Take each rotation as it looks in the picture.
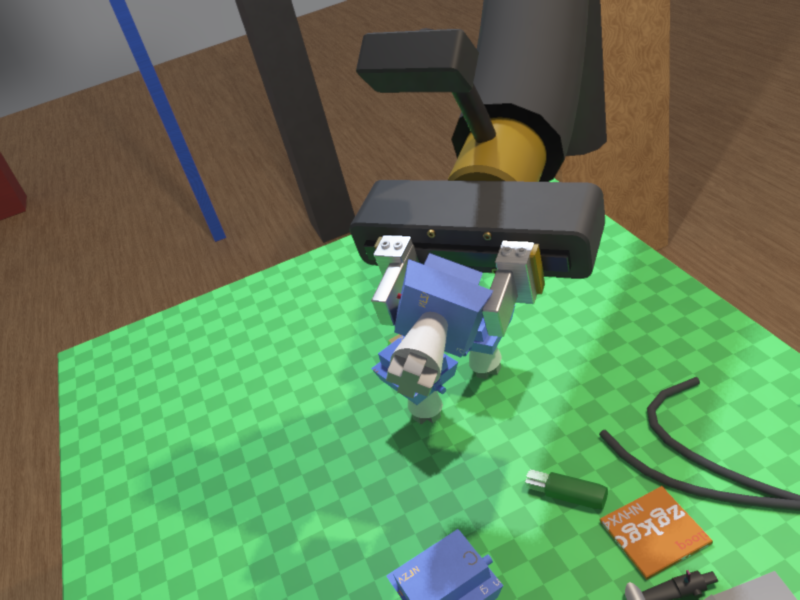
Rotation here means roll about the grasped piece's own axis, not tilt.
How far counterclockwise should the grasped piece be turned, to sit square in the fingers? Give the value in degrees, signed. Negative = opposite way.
24
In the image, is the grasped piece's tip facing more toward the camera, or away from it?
Toward
